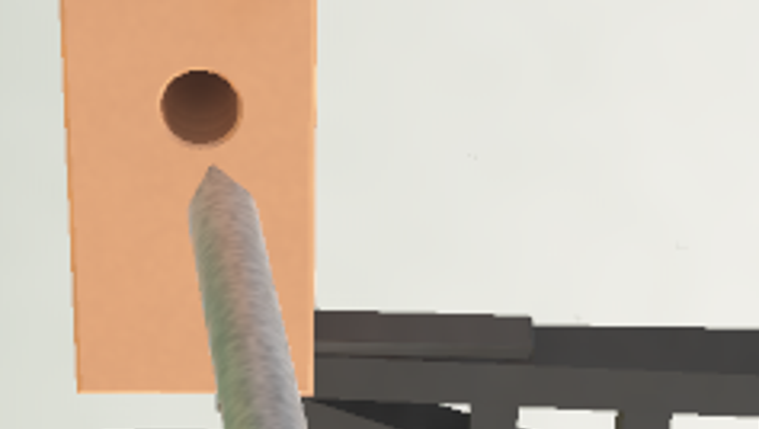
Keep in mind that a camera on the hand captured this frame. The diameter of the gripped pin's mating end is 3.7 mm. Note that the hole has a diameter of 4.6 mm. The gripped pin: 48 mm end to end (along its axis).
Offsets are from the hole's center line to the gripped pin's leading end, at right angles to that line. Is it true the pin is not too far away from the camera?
Yes
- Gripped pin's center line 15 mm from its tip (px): (238, 297)
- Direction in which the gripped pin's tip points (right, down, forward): [-0.10, -0.51, 0.85]
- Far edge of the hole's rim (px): (195, 145)
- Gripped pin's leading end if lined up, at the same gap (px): (190, 181)
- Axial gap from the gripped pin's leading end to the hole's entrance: 10.5 mm
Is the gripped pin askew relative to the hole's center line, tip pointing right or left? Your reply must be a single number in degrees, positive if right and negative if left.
-7
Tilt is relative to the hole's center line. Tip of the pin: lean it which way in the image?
Right
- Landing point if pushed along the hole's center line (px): (220, 98)
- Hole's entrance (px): (199, 108)
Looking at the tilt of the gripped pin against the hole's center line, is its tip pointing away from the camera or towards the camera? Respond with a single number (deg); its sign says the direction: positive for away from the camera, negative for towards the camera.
-1
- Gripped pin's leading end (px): (213, 169)
